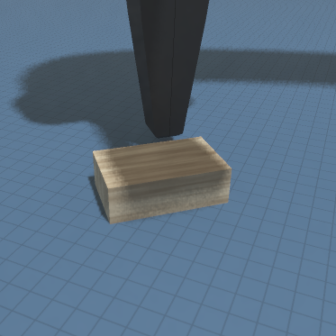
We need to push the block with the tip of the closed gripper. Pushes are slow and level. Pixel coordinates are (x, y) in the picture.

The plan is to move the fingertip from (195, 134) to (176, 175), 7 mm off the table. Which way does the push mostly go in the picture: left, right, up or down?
down

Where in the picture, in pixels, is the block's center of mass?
(159, 176)

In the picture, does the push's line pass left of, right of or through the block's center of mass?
Right of it

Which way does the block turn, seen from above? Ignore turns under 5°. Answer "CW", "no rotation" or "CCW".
CW
